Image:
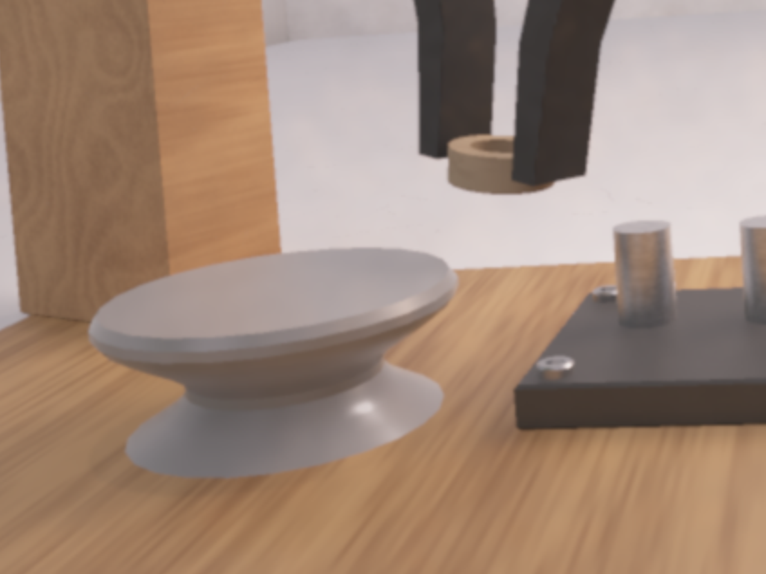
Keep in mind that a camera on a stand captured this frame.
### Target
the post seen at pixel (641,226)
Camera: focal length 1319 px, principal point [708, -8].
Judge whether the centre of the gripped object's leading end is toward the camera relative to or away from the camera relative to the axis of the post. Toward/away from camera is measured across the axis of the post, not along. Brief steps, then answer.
Lower end at [501, 182], post at [641, 226]
Gap along the axis ≈ 8.3 mm
Pushed straight on, it lands at [504, 226]
Its miss has a component of 12.3 px away from the camera
Scale that way ≈ 1.13 px/mm
Offset = 12.3 / 1.13 = 10.9 mm
Final answer: away

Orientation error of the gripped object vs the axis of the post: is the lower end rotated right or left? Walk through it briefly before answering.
Lower end at [501, 182]
10 mm back along its center line: [504, 129]
If it were straight, that would be at [497, 128]
The difference has a component of 6.7 px right
At about 5.48 px/mm, that's 6.7 / 5.48 = 1.2 mm
Its top leans asin(1.2 / 10) = 7° that way, so its lower end points left
Final answer: left

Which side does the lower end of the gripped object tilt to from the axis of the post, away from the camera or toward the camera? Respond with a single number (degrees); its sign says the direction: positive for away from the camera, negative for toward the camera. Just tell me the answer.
4

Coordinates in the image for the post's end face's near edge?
[643, 232]

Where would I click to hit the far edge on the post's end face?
[639, 220]

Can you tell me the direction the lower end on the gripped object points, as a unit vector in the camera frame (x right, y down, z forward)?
[-0.06, 0.99, 0.09]

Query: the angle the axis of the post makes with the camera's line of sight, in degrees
78°

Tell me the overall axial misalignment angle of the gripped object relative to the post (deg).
8°
